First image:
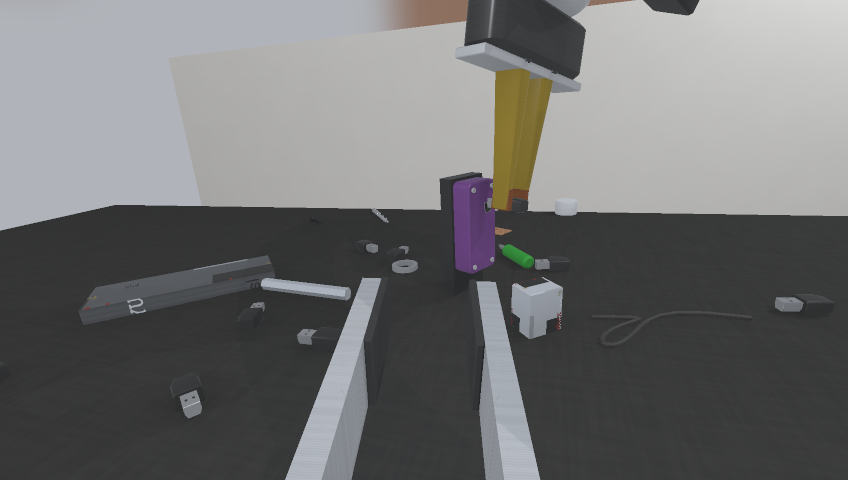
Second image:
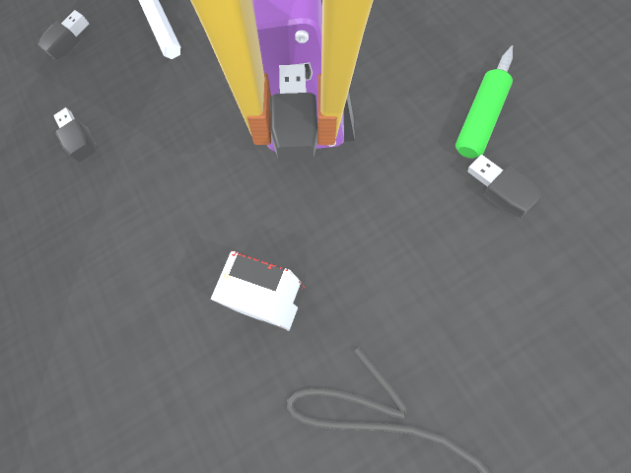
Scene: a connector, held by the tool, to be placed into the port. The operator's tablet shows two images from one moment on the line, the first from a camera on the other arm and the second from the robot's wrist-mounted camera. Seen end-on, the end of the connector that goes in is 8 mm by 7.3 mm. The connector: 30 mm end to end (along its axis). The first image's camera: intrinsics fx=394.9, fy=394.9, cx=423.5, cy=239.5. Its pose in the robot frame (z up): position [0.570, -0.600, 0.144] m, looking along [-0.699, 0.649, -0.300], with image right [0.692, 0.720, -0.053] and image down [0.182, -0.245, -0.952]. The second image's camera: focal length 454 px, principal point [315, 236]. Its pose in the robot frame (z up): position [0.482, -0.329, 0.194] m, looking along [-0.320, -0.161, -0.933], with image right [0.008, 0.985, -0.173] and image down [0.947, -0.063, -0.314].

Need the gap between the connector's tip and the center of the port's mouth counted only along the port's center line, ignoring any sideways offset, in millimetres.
2.6 mm

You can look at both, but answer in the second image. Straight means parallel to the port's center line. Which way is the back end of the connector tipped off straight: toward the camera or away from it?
The back end is tipped toward the camera.

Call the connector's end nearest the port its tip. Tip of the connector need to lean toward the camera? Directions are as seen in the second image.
Yes

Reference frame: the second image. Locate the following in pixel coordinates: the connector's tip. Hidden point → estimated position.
[292, 72]

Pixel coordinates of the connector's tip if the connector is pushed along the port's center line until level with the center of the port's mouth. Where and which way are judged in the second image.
[292, 65]

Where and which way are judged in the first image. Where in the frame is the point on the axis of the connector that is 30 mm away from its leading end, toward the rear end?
[524, 206]

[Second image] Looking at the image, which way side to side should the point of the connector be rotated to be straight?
Right

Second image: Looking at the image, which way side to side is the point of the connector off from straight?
Left

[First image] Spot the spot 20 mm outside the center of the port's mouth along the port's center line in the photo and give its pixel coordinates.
[509, 210]

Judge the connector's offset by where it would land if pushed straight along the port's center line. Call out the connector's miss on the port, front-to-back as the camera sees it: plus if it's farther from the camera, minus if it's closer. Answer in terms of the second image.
-3.5 mm

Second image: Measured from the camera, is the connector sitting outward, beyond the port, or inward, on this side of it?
Inward

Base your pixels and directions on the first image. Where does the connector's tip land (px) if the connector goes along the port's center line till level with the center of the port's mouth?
[487, 202]

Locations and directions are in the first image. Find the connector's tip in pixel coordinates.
[489, 202]

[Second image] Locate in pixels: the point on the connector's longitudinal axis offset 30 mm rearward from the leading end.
[295, 153]

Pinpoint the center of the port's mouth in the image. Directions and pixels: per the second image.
[298, 72]

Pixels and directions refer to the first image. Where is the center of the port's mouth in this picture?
[488, 206]

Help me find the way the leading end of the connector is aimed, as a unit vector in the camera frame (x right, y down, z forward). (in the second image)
[-0.05, -0.94, 0.35]
